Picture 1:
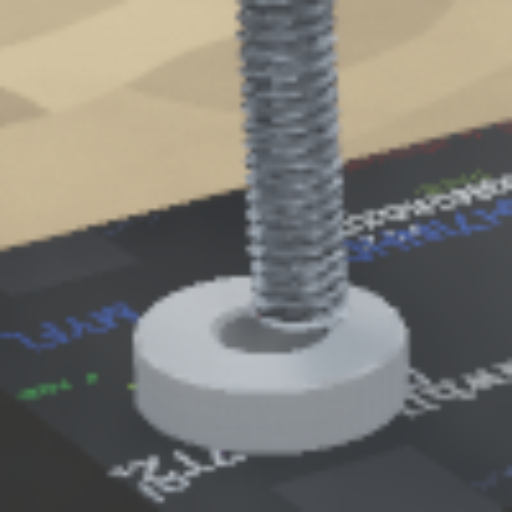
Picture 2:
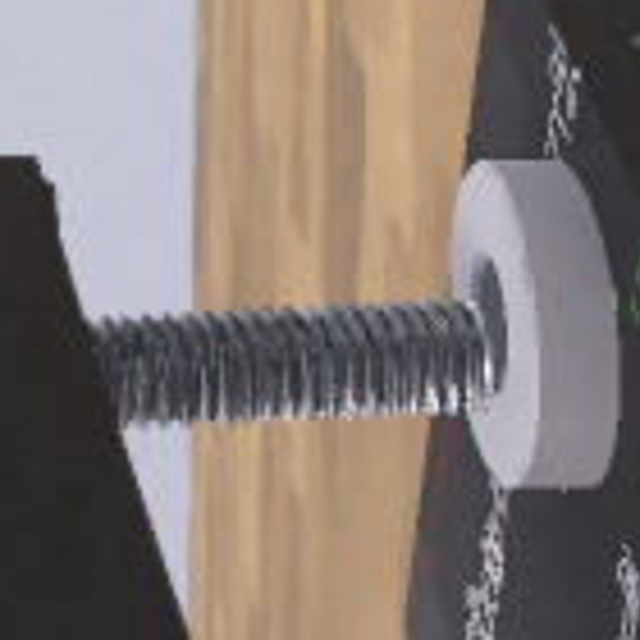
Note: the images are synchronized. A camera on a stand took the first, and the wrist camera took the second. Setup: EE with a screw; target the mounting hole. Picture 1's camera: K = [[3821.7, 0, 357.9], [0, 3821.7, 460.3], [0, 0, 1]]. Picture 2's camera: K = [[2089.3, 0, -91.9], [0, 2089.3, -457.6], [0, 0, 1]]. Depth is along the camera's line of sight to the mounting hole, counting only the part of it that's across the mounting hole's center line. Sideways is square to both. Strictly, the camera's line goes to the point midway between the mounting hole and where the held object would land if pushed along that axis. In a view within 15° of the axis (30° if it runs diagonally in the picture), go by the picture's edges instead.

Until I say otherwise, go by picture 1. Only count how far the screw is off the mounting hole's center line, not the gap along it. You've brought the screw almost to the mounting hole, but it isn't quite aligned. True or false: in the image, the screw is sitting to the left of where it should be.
False

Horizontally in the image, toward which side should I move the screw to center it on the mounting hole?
The left.

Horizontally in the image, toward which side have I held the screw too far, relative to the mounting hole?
The right.

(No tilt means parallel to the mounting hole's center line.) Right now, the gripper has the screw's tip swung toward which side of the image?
Right

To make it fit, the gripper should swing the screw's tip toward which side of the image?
Left

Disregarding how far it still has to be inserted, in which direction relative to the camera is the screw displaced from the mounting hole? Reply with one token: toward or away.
away

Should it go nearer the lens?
Yes

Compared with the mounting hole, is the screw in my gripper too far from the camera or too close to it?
It's too far from the camera.

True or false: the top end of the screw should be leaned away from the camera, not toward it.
False

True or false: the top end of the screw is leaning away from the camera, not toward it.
True
